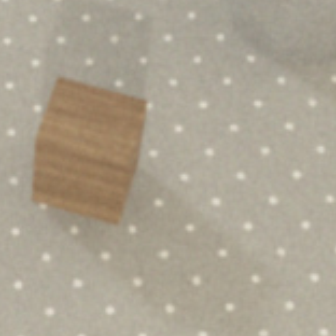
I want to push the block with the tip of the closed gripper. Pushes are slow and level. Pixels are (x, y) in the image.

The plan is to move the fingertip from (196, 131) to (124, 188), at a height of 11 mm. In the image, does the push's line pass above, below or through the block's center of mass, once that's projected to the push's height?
Below it

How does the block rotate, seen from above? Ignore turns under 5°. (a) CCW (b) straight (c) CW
c
